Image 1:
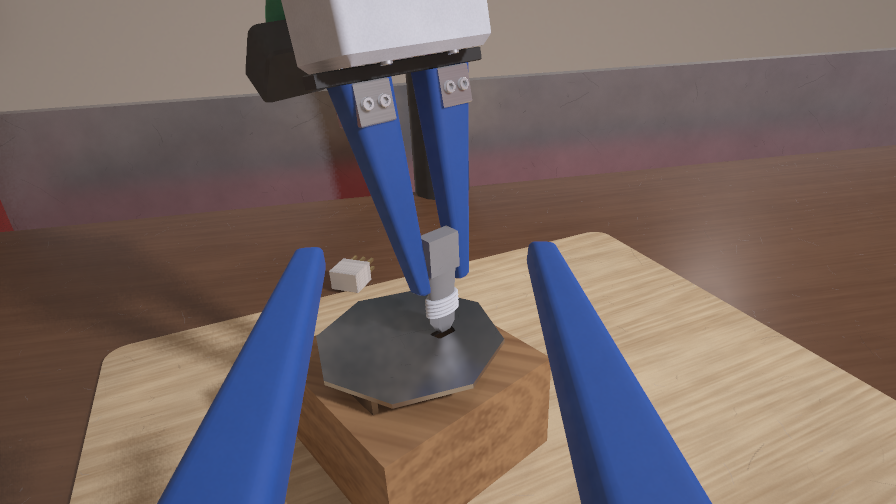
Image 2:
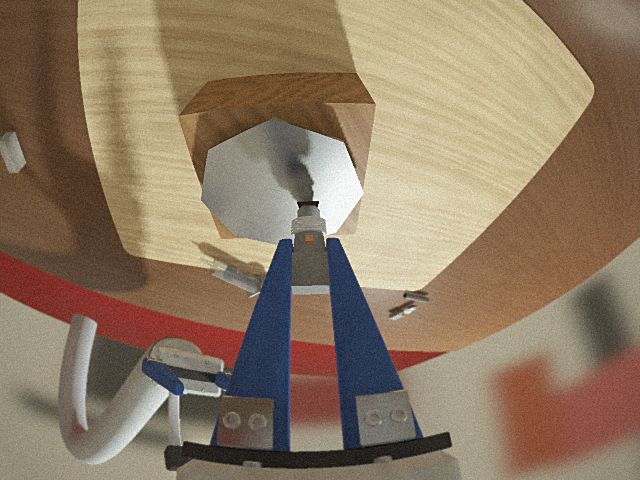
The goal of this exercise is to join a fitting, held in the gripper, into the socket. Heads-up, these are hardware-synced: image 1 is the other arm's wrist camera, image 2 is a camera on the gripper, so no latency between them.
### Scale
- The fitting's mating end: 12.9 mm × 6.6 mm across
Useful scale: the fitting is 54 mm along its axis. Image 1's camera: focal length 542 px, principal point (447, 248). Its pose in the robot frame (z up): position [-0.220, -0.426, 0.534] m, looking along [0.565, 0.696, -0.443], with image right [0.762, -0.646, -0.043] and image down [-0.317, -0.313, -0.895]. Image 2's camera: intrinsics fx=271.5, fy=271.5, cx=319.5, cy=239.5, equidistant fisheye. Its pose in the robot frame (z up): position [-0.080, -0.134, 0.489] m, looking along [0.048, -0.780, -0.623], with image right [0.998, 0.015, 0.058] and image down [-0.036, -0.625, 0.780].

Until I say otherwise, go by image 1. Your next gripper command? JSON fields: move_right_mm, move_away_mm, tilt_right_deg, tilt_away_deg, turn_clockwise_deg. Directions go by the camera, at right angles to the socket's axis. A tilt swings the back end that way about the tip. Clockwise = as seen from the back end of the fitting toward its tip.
{"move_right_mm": -0.1, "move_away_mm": -0.1, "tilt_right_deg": 0, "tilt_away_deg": 1, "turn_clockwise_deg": 0}
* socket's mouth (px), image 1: (443, 331)
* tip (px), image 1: (443, 328)
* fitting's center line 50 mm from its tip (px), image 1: (438, 240)
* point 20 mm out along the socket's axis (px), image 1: (441, 298)
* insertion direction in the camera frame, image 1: [0.04, 0.90, 0.44]
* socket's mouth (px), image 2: (308, 205)
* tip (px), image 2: (308, 207)
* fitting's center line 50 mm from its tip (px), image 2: (310, 283)
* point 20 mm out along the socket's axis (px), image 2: (309, 231)
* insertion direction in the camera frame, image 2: [-0.06, -0.78, 0.62]
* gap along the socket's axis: 2.0 mm
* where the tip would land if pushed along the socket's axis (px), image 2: (308, 205)
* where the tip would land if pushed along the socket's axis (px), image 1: (443, 331)
